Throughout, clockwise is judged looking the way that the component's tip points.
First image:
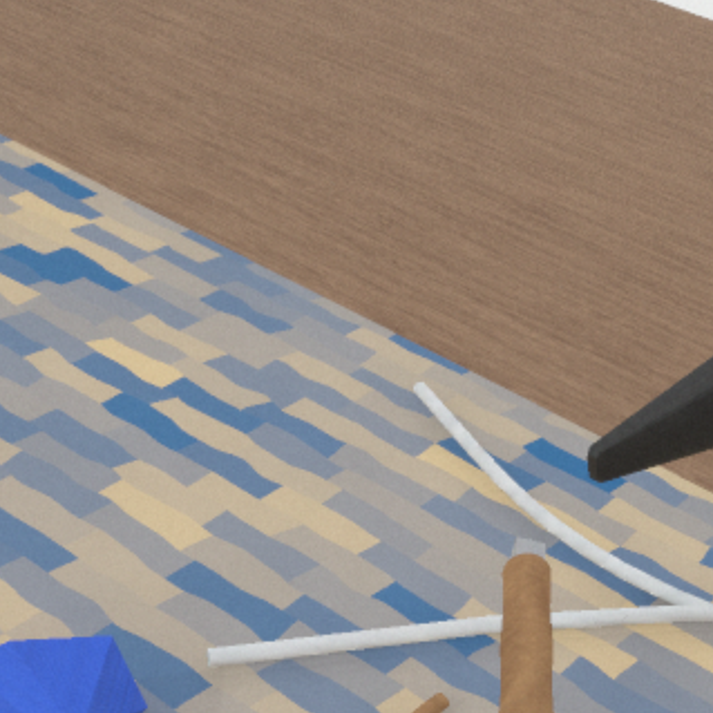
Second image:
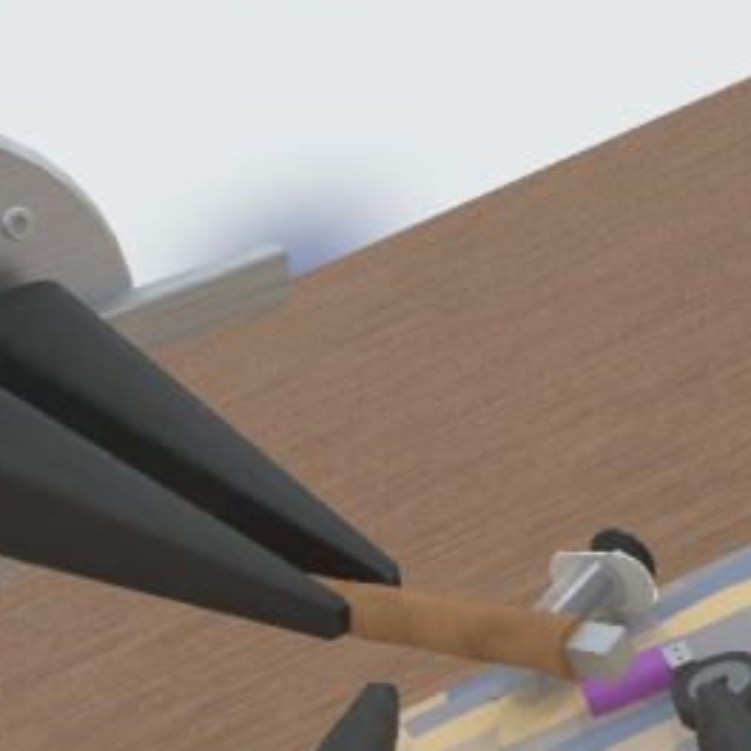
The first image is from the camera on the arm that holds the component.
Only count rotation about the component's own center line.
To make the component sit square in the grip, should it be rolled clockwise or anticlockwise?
Anticlockwise
